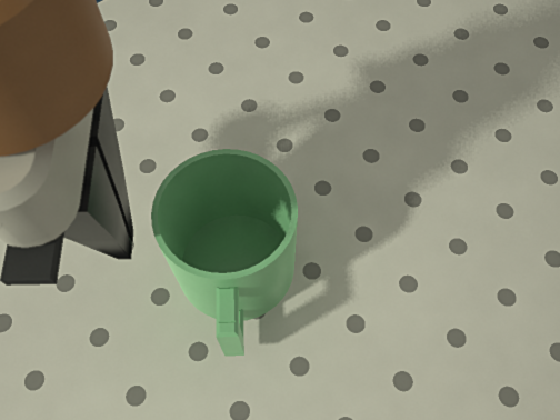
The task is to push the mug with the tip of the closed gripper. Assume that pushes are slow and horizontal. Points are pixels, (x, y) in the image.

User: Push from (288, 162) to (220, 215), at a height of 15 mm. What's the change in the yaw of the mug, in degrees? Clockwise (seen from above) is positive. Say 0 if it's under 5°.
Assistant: -34
